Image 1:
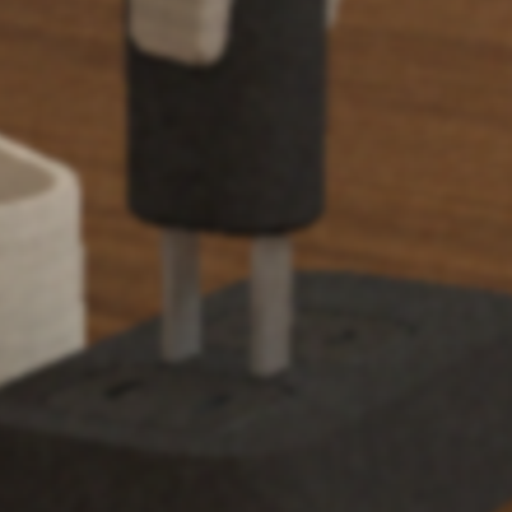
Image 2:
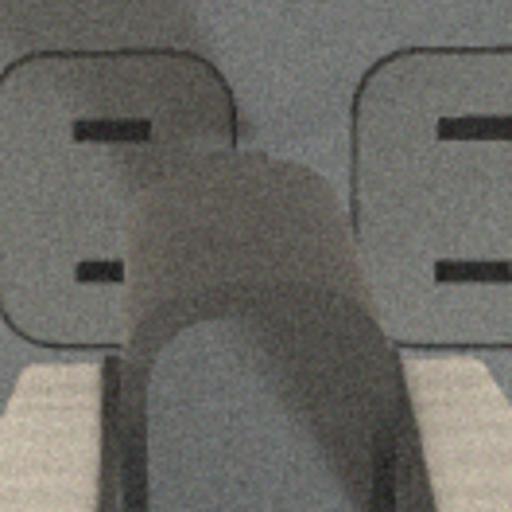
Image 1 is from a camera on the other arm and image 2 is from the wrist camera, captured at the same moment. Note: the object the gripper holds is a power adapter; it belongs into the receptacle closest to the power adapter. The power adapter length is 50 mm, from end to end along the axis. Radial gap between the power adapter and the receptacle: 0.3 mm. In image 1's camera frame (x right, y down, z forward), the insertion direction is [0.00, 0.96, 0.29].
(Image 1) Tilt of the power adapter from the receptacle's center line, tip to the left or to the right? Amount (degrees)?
left, 1°

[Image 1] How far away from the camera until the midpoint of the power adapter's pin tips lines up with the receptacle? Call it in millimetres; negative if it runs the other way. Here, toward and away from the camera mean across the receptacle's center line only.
-7.4

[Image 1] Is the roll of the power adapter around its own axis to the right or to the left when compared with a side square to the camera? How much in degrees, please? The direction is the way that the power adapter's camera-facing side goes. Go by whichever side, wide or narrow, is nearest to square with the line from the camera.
left, 32°
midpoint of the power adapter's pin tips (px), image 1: (225, 365)
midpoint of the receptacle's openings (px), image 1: (166, 396)
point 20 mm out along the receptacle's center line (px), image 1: (161, 232)
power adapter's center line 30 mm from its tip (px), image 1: (226, 120)
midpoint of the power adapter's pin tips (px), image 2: (229, 229)
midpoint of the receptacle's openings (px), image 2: (113, 202)
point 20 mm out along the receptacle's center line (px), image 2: (96, 275)
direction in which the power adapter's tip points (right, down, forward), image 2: [0.01, -0.24, 0.97]
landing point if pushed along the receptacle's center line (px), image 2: (229, 225)
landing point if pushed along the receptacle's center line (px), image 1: (226, 377)
